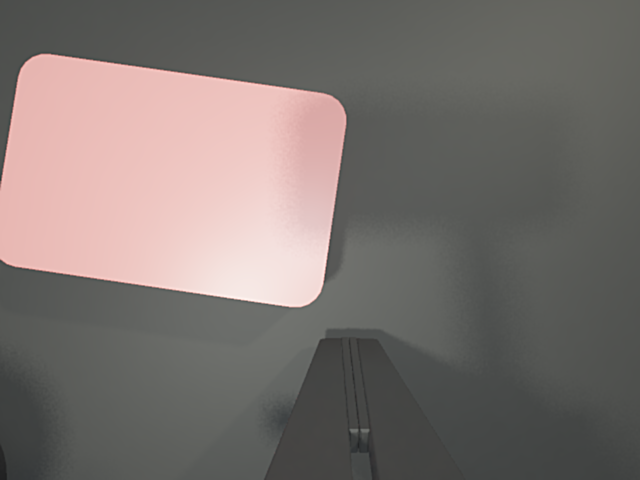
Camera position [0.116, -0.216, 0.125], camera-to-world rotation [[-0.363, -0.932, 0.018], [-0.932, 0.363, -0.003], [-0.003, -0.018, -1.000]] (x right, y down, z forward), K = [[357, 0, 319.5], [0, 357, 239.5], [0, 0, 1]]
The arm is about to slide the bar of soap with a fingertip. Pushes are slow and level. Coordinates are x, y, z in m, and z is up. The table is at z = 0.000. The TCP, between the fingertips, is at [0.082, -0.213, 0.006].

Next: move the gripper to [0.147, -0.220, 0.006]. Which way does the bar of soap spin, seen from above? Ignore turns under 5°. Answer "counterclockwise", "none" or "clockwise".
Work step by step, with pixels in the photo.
The push goes from [348, 345] to [297, 158].
In the photo, it goes mostly up.
The center of mass is at [187, 187]. Projected to the push's height, it's at [196, 191].
The push's line passes right of the center of mass.
Pushing up, right of the center of mass, turns it counterclockwise.
Answer: counterclockwise
